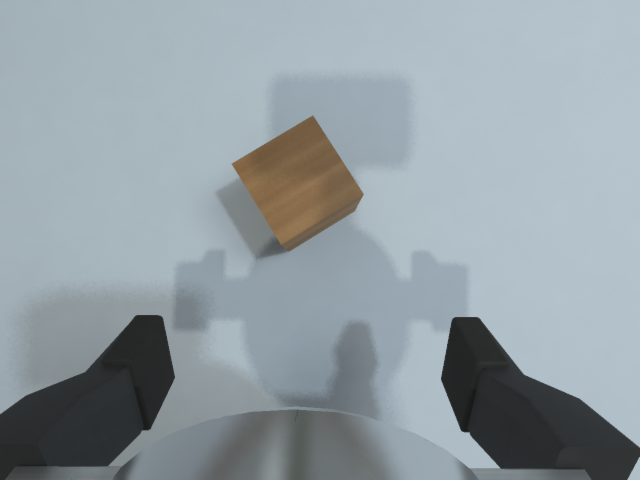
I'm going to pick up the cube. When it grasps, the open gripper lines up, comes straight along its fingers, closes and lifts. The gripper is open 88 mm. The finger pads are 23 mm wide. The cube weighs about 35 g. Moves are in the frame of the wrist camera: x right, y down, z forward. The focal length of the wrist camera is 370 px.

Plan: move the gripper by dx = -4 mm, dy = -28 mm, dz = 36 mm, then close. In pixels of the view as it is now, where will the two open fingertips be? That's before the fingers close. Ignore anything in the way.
(195, 255) and (406, 257)

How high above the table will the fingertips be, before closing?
30 mm

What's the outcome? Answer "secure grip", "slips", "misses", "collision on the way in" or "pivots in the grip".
slips

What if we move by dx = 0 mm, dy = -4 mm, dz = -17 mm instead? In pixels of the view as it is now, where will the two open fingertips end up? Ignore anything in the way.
(144, 352) and (466, 354)

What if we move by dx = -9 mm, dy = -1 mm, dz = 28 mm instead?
(175, 325) and (399, 326)

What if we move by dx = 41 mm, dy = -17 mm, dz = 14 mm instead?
(300, 288) and (546, 290)

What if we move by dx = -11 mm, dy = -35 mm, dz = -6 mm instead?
(124, 238) and (415, 240)
